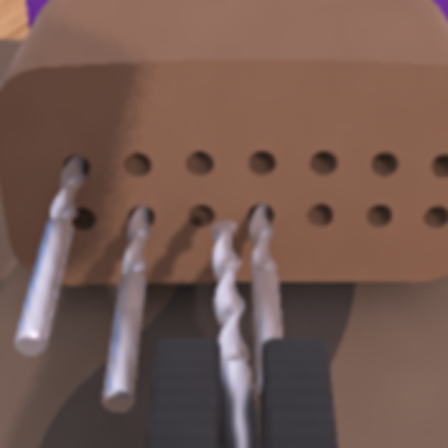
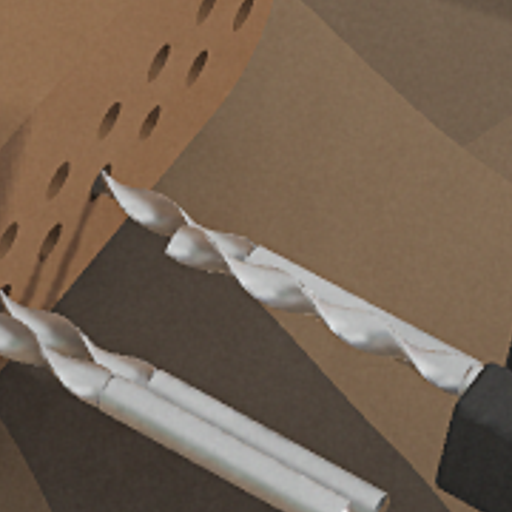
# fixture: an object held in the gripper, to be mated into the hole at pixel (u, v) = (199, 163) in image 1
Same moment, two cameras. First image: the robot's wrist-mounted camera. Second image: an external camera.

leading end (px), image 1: (223, 226)
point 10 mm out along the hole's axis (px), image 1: (198, 196)
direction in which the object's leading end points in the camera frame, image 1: [-0.06, -0.71, 0.70]
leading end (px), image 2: (174, 238)
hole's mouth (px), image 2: (58, 181)
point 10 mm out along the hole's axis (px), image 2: (145, 227)
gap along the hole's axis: 11.7 mm
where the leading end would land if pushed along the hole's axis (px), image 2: (74, 185)
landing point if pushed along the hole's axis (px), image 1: (223, 186)

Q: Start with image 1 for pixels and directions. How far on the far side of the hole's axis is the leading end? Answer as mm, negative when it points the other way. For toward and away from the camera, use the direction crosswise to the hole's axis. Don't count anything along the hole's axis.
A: 4.1

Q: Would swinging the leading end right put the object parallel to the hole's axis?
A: yes
